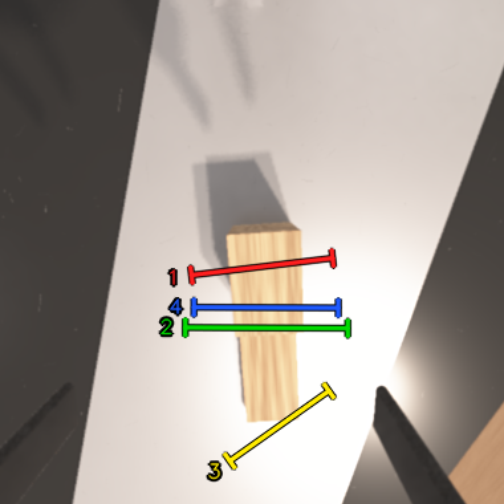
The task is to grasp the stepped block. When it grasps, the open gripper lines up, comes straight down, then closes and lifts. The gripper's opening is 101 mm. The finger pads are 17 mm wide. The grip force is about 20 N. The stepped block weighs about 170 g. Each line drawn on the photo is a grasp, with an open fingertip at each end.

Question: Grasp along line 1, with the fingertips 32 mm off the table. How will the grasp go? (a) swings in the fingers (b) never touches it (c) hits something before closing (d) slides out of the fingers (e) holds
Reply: e
